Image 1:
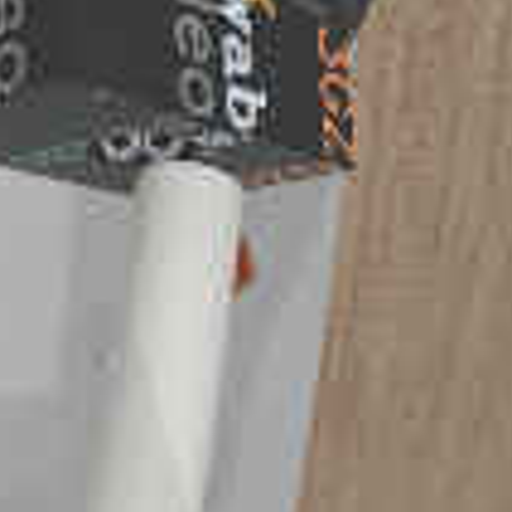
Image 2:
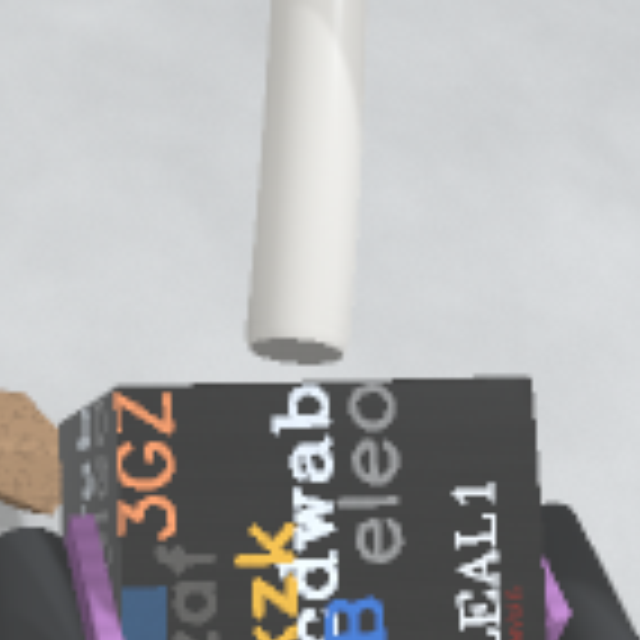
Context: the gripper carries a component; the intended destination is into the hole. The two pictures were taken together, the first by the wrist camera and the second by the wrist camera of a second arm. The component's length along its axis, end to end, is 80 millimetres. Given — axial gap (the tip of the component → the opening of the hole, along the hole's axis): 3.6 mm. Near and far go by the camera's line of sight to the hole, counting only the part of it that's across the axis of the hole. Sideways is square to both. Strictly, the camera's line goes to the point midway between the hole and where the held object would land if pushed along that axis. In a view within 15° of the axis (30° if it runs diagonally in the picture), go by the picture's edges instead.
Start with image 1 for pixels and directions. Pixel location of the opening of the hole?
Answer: (143, 149)
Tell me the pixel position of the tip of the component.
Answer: (191, 179)
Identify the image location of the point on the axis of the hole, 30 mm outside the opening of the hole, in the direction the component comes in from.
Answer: (149, 474)
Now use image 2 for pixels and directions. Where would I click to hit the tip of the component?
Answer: (296, 351)
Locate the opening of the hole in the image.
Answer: (288, 397)
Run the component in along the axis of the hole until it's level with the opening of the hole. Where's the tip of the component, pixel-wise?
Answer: (298, 390)
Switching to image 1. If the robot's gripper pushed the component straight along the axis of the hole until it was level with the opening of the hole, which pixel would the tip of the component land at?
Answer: (189, 141)
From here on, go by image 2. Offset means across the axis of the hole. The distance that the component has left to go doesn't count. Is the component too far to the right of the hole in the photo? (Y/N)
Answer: Y
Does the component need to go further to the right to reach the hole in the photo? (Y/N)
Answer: N
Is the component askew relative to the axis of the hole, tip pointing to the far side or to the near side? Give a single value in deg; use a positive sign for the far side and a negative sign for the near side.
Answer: -6
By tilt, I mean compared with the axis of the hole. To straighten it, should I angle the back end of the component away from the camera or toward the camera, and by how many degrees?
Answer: Toward the camera, 6 degrees
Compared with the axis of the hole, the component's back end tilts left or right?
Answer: Right
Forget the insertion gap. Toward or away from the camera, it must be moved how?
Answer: Away from the camera
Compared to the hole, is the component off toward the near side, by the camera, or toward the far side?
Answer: Toward the near side, 5.1 mm.
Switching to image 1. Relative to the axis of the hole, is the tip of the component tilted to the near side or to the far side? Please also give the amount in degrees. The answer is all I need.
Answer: Far side, 6°
